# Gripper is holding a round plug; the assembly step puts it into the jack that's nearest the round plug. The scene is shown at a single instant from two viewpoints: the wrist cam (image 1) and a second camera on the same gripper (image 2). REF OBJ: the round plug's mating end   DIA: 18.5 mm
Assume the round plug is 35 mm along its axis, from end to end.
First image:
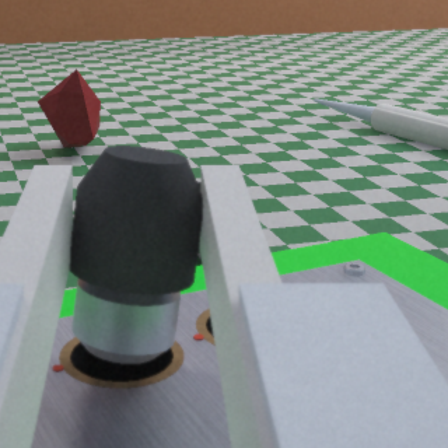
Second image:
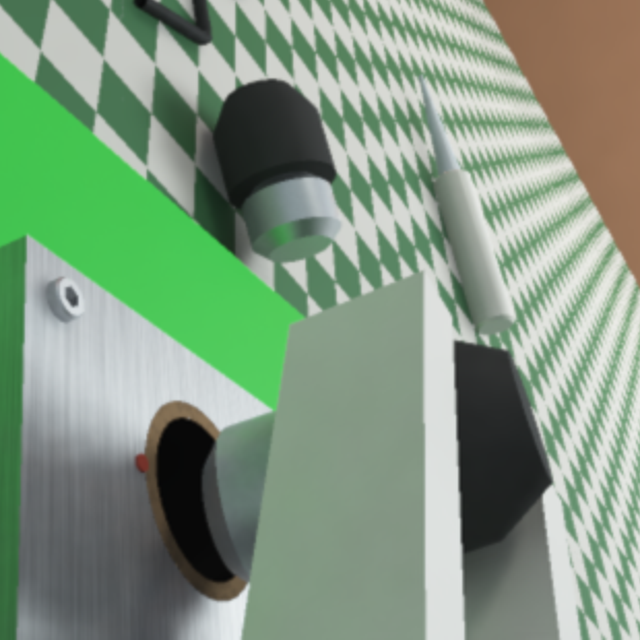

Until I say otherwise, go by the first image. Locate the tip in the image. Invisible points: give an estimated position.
(121, 347)

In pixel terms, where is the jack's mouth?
(121, 355)

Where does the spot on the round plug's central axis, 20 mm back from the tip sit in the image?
(135, 238)

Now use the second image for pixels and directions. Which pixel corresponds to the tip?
(226, 516)

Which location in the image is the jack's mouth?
(202, 498)

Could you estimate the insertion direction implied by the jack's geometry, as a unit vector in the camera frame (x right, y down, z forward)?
[-0.90, 0.39, 0.21]

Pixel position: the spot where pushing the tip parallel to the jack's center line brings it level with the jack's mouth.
(197, 527)

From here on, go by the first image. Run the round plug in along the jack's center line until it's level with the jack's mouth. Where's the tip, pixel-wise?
(121, 367)

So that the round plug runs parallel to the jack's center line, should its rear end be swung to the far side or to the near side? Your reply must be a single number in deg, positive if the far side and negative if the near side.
-5

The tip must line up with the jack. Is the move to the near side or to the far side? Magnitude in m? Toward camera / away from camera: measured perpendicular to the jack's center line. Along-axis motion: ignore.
0.004 m to the far side

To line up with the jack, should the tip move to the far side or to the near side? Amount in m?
0.004 m to the far side

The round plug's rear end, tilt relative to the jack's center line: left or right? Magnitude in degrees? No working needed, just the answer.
7° right
